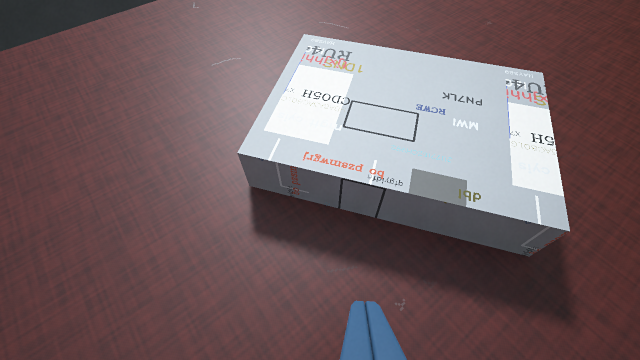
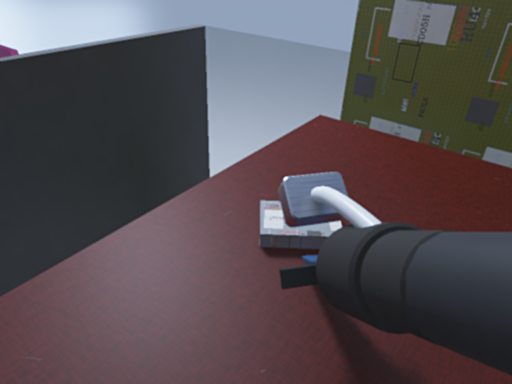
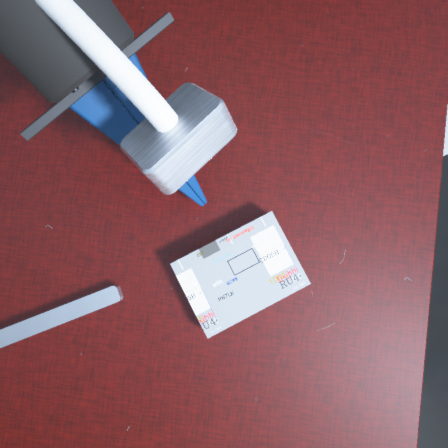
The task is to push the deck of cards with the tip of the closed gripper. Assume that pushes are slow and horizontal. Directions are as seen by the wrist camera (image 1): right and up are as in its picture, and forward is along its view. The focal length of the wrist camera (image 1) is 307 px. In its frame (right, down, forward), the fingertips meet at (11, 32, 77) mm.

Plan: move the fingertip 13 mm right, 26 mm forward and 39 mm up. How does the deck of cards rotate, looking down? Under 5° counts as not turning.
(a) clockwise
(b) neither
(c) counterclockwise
b

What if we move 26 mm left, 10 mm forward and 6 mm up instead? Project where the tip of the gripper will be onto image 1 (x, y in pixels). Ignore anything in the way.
(268, 270)
